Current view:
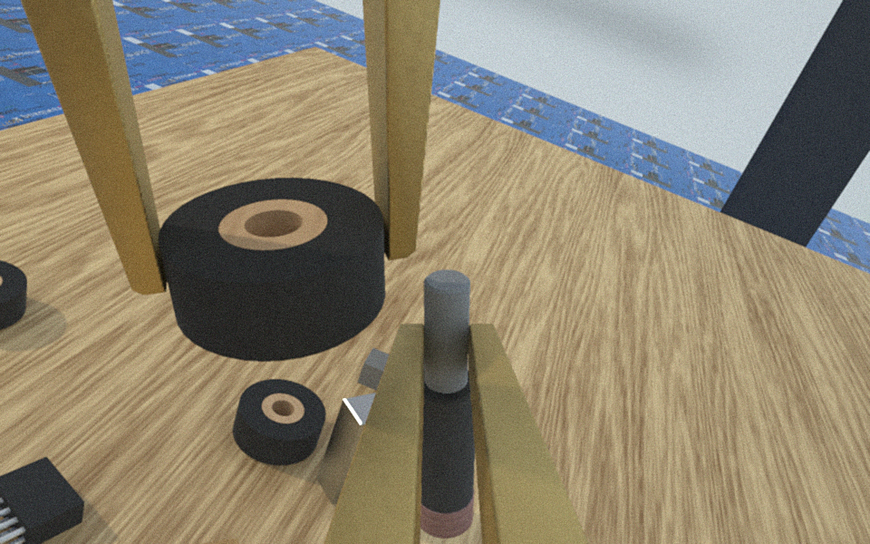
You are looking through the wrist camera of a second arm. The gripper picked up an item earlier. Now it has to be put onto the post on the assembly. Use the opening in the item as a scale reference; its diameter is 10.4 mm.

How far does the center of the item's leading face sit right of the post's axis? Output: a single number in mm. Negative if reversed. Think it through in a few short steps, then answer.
Leading end at [283, 298], post at [447, 279]
Gap along the axis ≈ 1.0 mm
Pushed straight on, it lands at [283, 303]
Its miss has a component of 164.3 px left
Scale that way ≈ 5.04 px/mm
Offset = 164.3 / 5.04 = 32.6 mm
So: -32.6
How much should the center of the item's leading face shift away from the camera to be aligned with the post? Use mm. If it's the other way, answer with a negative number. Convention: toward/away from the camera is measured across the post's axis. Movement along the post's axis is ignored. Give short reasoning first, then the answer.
Leading end at [283, 298], post at [447, 279]
Gap along the axis ≈ 1.0 mm
Pushed straight on, it lands at [283, 303]
Its miss has a component of 13.9 px toward the camera
Scale that way ≈ 2.6 px/mm
Offset = 13.9 / 2.6 = 5.3 mm
So: 5.3
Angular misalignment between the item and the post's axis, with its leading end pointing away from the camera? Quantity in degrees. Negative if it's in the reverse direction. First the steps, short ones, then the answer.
Leading end at [283, 298]
10 mm back along its center line: [277, 254]
If it were straight, that would be at [277, 253]
The difference has a component of 1.1 px toward the camera
At about 2.58 px/mm, that's 1.1 / 2.58 = 0.4 mm
Its tail end leans asin(0.4 / 10) = 2° that way, so its leading end points away from the camera
So: 2
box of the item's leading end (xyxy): [176, 247, 385, 364]
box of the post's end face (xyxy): [427, 269, 467, 289]
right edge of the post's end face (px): [467, 278]
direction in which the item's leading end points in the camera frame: [-0.01, 0.85, 0.53]
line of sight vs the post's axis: 60 degrees
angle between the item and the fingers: 2 degrees
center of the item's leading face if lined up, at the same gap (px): [447, 275]
